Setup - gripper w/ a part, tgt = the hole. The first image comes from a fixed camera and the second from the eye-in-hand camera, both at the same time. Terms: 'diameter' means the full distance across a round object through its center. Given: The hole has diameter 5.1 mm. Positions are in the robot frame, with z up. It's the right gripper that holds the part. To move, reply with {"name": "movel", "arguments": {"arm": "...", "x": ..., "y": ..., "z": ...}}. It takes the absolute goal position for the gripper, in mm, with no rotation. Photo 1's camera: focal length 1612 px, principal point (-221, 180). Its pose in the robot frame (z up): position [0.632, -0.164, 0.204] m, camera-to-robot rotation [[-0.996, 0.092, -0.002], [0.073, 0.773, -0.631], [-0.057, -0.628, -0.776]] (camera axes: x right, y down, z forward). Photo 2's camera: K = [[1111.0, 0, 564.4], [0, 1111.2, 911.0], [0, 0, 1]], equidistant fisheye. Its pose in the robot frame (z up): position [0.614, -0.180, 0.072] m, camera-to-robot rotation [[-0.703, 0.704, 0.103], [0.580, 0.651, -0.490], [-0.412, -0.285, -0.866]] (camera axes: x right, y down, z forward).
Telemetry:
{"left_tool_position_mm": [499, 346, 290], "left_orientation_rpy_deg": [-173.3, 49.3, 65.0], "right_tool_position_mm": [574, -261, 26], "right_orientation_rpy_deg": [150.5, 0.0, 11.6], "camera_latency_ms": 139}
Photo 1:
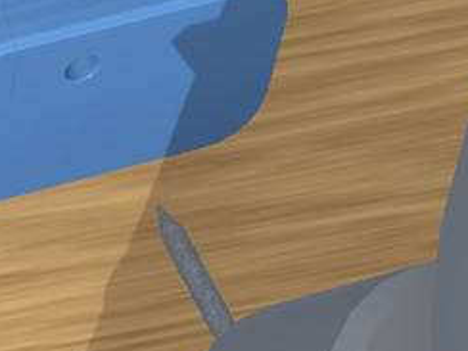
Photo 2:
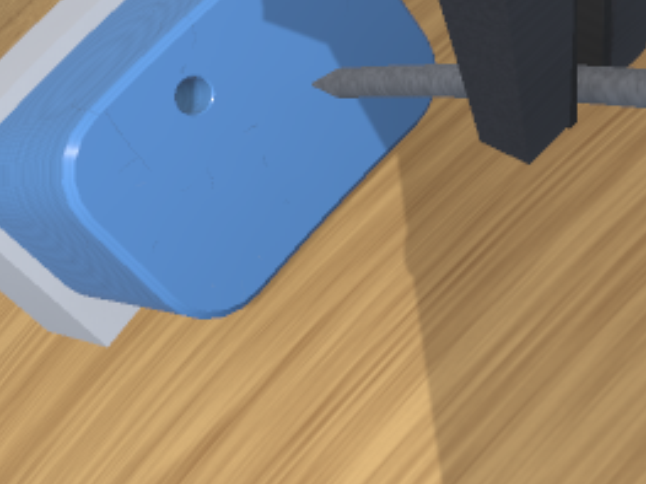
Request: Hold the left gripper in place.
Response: {"name": "movel", "arguments": {"arm": "left", "x": 499, "y": 346, "z": 290}}

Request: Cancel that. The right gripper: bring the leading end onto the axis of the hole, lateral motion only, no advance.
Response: {"name": "movel", "arguments": {"arm": "right", "x": 574, "y": -261, "z": 26}}
